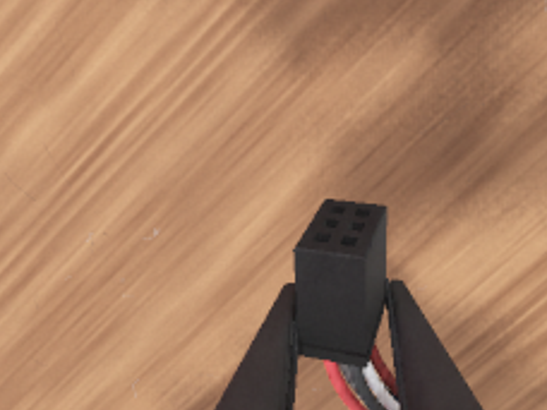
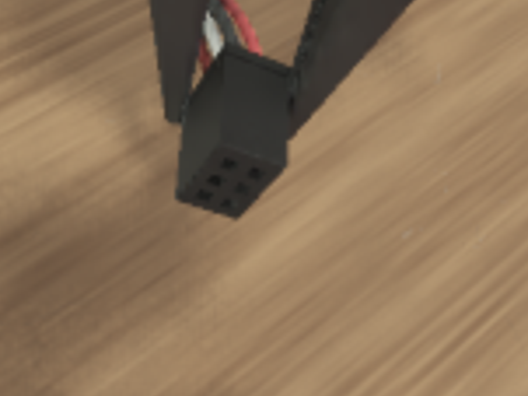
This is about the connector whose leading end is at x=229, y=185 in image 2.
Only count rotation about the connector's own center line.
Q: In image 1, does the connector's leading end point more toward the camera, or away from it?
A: Toward
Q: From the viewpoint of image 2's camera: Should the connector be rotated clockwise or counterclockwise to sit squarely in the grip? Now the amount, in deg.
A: Counterclockwise, 16°
